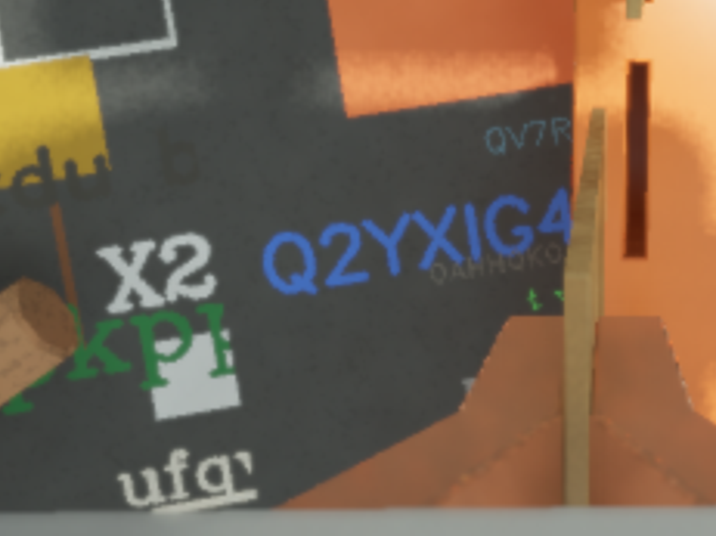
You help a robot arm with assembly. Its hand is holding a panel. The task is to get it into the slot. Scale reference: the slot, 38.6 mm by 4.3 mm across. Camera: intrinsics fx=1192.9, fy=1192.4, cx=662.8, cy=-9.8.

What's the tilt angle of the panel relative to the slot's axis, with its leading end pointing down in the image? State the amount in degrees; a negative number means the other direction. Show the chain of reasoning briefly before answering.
Leading end at [598, 219]
50 mm back along its center line: [589, 323]
If it were straight, that would be at [577, 326]
The difference has a component of 2.6 px up in the image
At about 8.24 px/mm, that's 2.6 / 8.24 = 0.3 mm
Its tail end leans asin(0.3 / 50) = 0° that way
Final answer: 0
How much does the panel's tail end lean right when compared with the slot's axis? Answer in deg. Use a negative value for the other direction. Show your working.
Leading end at [598, 219]
50 mm back along its center line: [589, 323]
If it were straight, that would be at [577, 326]
The difference has a component of 12.4 px right
At about 8.42 px/mm, that's 12.4 / 8.42 = 1.5 mm
Its tail end leans asin(1.5 / 50) = 2° that way, so its leading end points left
Final answer: 2
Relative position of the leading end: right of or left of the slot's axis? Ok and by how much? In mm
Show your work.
Leading end at [598, 219], slot at [636, 161]
Gap along the axis ≈ 38.4 mm
Pushed straight in, it lands at [608, 169]
Its miss has a component of 28.1 px left
Scale that way ≈ 5.19 px/mm
Offset = 28.1 / 5.19 = 5.4 mm
Final answer: left, 5.4 mm
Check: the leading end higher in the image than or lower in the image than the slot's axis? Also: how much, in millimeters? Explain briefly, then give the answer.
Leading end at [598, 219], slot at [636, 161]
Gap along the axis ≈ 38.4 mm
Pushed straight in, it lands at [608, 169]
Its miss has a component of 8.0 px down in the image
Scale that way ≈ 5.13 px/mm
Offset = 8.0 / 5.13 = 1.6 mm
Final answer: lower, 1.6 mm
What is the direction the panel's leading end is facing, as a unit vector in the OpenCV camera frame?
[-0.03, -0.06, 1.00]
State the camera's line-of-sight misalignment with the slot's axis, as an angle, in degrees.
12 deg
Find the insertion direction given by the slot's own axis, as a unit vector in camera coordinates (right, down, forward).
[0.00, -0.06, 1.00]
